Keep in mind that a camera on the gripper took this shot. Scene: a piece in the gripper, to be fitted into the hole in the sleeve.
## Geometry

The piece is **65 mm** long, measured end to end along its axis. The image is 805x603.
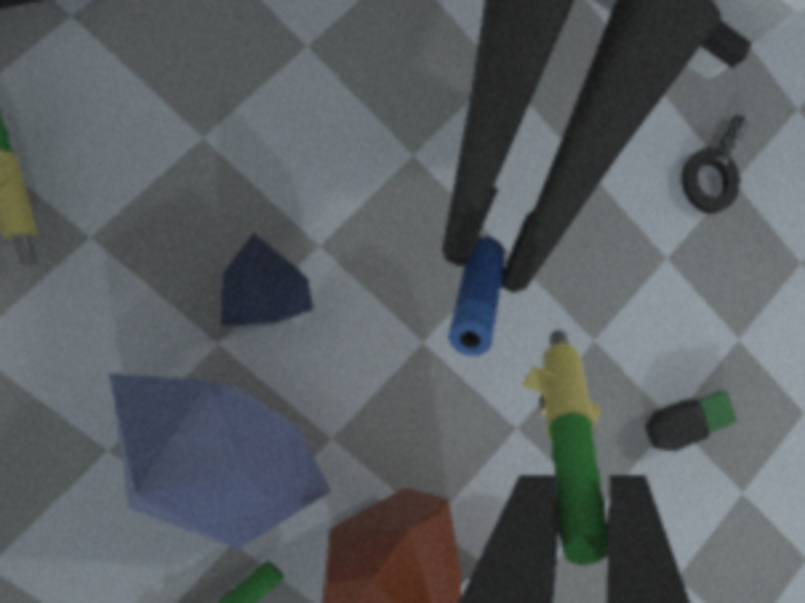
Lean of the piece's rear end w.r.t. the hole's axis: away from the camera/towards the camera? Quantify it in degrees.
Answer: 1 deg towards

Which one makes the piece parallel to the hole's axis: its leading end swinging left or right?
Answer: Right

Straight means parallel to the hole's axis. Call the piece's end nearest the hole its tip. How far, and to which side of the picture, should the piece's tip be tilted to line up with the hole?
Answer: 6° to the right

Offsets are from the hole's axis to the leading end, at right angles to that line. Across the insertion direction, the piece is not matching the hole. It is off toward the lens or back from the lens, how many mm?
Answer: Toward the lens, 5.8 mm.
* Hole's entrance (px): (470, 339)
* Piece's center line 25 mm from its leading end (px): (567, 404)
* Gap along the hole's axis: 1.7 mm
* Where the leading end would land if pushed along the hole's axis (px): (558, 333)
